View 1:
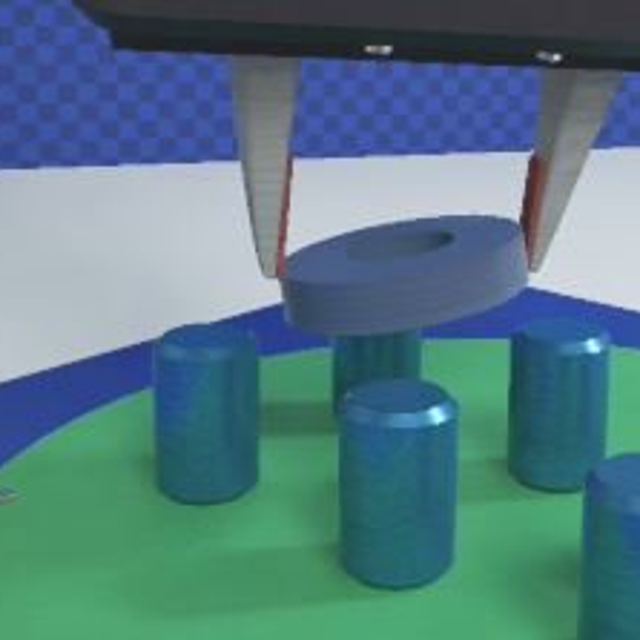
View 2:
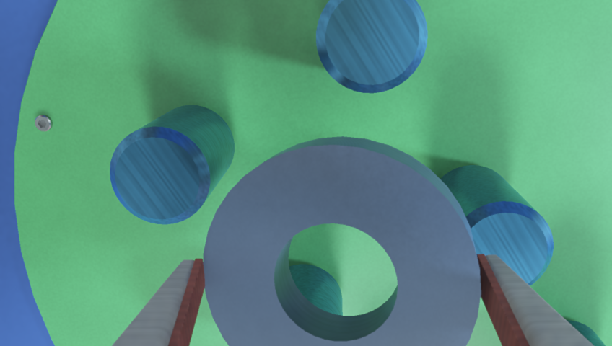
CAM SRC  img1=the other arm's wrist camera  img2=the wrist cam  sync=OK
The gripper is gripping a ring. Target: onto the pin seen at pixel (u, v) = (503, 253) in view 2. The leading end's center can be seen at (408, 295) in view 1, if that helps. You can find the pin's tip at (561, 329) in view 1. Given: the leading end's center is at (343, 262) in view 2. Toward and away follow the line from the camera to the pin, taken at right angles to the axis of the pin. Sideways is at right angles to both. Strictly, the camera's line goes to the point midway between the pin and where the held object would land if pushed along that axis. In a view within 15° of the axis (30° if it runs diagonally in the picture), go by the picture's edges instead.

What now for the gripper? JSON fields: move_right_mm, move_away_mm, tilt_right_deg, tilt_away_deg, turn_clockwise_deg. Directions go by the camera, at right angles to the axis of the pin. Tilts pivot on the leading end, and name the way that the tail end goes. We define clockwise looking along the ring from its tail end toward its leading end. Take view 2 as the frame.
{"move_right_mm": 32.7, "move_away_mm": 14.3, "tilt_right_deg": 7, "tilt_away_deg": 7, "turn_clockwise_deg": 0}
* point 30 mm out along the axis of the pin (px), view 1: (566, 199)
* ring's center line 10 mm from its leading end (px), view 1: (400, 251)
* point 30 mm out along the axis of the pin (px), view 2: (552, 323)
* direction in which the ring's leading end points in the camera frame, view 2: [0.22, -0.20, 0.96]
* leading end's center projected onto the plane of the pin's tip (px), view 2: (343, 244)
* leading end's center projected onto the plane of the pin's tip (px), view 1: (407, 340)
